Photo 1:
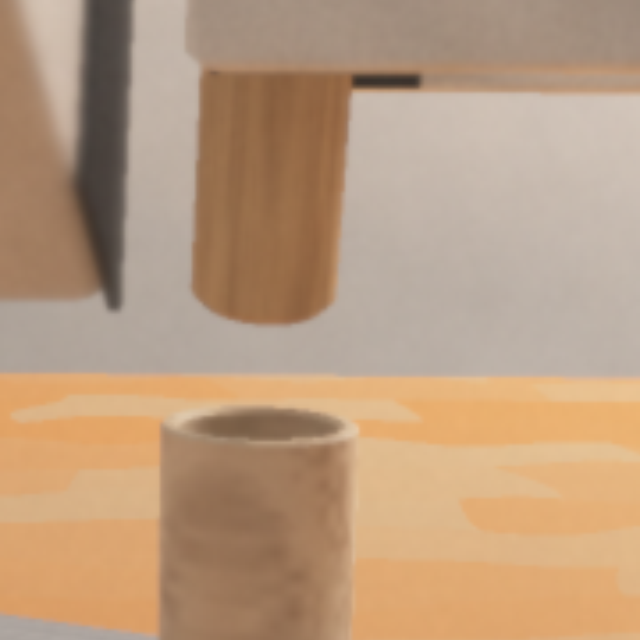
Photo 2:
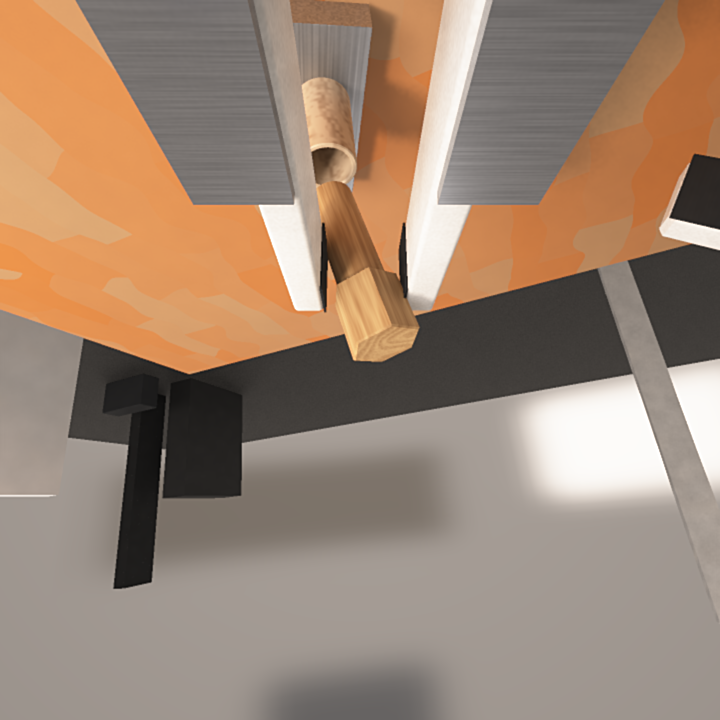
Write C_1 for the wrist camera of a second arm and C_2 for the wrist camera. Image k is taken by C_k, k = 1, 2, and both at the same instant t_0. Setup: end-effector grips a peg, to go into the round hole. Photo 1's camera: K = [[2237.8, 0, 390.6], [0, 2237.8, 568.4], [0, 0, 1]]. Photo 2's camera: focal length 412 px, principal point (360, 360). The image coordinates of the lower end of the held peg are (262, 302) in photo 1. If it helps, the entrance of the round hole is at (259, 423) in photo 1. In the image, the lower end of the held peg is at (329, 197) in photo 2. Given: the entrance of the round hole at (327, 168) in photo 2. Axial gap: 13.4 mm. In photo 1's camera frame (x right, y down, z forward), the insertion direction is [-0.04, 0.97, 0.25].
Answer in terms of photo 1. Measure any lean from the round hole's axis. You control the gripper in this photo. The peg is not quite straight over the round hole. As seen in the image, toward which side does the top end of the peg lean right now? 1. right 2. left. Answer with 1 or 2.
1
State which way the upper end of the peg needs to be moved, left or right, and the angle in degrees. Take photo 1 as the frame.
Left, 2 degrees
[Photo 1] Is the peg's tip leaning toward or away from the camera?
It's leaning away from the camera.
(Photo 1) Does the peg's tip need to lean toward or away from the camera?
It needs to lean toward the camera.
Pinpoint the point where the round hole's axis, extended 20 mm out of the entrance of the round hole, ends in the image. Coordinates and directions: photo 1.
(263, 242)
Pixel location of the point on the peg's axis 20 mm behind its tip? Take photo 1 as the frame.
(273, 125)
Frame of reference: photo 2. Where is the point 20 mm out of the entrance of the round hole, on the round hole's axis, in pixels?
(330, 212)
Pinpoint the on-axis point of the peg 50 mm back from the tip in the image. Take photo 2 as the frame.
(372, 309)
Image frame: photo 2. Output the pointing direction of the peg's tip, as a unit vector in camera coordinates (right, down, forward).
[-0.29, -0.86, 0.42]
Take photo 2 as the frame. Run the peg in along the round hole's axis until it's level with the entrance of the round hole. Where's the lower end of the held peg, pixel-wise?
(327, 168)
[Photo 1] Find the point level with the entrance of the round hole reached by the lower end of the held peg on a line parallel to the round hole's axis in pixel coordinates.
(260, 423)
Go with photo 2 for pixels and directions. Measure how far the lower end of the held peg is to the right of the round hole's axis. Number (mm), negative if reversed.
0.0
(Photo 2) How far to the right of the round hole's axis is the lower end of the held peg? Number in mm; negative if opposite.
0.0
